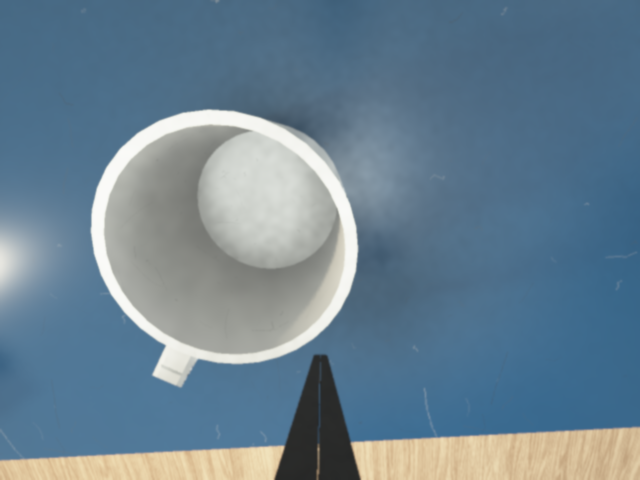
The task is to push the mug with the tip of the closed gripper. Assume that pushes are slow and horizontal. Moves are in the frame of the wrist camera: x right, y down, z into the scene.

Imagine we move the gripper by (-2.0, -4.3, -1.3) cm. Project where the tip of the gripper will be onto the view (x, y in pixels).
(275, 270)

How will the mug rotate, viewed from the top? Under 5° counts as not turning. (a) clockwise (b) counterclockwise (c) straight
c
